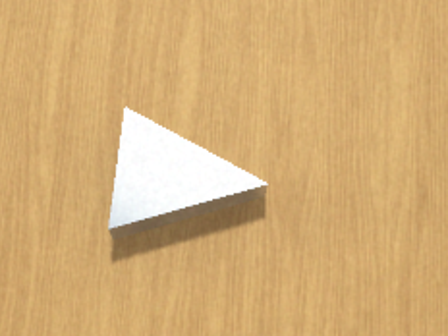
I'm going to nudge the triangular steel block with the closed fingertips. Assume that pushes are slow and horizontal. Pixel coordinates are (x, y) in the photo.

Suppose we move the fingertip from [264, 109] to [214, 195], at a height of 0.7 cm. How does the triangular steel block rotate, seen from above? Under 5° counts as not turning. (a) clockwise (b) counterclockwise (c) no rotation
a
